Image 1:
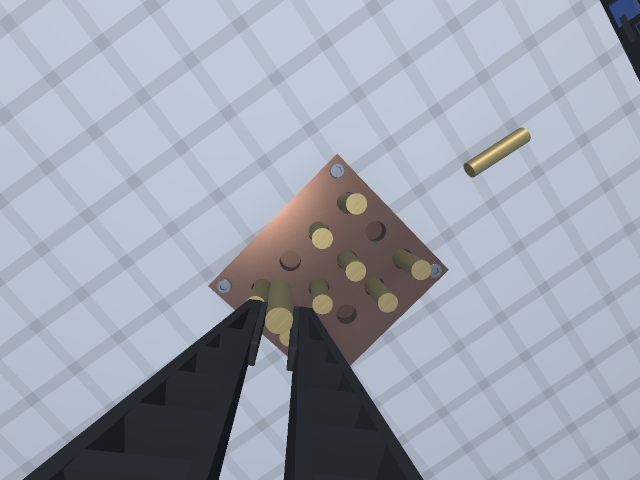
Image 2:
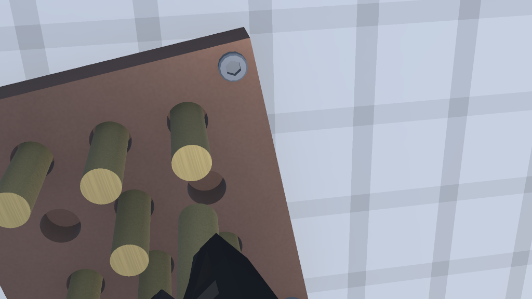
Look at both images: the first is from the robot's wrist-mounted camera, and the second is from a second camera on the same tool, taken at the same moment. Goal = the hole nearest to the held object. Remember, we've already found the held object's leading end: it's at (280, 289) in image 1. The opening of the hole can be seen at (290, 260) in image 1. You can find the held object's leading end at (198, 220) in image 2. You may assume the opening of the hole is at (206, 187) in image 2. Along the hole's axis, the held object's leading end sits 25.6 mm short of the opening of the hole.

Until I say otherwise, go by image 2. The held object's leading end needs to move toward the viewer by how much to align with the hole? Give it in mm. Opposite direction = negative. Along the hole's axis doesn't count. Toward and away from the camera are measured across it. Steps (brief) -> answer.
Tip at (198, 220), hole at (206, 187)
Gap along the axis ≈ 25.6 mm
Pushed straight in, it lands at (192, 167)
Its miss has a component of 22.1 px toward the viewer
Scale that way ≈ 3.51 px/mm
Offset = 22.1 / 3.51 = 6.3 mm
Final answer: -6.3

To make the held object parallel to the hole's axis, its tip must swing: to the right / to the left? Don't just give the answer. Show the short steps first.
Tip at (198, 220)
10 mm back along its center line: (199, 247)
If it were straight, that would be at (200, 246)
The difference has a component of 2.0 px to the left
At about 5.13 px/mm, that's 2.0 / 5.13 = 0.4 mm
Its rear end leans asin(0.4 / 10) = 2° that way, so its tip points to the right
Final answer: left
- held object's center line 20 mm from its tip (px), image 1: (279, 307)
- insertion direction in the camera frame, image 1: [-0.06, -0.14, 0.99]
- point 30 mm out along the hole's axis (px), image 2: (216, 254)
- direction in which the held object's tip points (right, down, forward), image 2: [-0.12, -0.44, 0.89]
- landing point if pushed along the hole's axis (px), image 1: (283, 273)
